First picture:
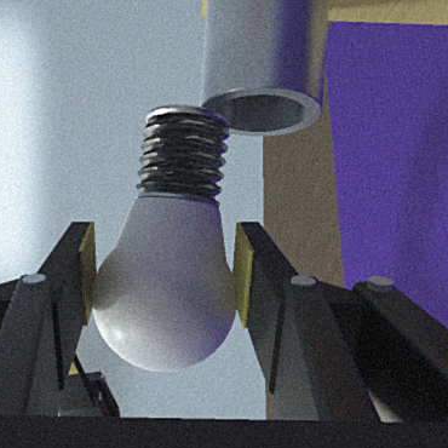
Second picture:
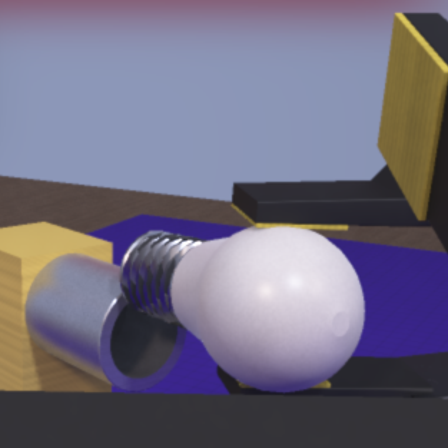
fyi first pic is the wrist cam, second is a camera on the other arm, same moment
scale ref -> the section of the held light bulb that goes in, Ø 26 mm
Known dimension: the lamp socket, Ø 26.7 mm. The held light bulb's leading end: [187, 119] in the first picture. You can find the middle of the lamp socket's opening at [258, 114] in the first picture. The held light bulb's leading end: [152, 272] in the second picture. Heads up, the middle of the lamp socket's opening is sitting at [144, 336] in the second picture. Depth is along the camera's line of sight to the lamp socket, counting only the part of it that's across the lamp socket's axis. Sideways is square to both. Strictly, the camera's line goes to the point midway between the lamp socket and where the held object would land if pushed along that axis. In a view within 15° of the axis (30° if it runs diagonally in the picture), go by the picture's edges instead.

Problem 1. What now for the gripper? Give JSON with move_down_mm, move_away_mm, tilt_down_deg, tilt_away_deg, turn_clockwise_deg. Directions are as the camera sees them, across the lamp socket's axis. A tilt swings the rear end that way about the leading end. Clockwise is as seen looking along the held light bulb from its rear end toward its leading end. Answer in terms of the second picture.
{"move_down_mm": 18.8, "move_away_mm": 8.6, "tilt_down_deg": 2, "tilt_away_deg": 4, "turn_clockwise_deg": 0}
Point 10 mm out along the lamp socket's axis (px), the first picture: [256, 148]
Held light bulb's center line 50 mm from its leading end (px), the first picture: [165, 287]
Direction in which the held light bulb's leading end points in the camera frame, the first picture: [0.13, -0.99, 0.00]
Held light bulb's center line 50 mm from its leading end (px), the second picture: [268, 303]
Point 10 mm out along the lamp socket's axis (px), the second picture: [166, 345]
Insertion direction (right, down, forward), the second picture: [-0.58, -0.11, 0.81]
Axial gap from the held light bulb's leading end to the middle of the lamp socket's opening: 2.7 mm
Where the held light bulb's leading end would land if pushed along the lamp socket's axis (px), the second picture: [146, 270]
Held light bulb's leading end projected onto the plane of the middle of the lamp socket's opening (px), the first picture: [188, 111]

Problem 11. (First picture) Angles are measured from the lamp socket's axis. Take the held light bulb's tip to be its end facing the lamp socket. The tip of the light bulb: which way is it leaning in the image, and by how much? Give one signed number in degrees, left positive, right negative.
-4°

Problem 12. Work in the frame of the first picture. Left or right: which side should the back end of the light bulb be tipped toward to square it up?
Right
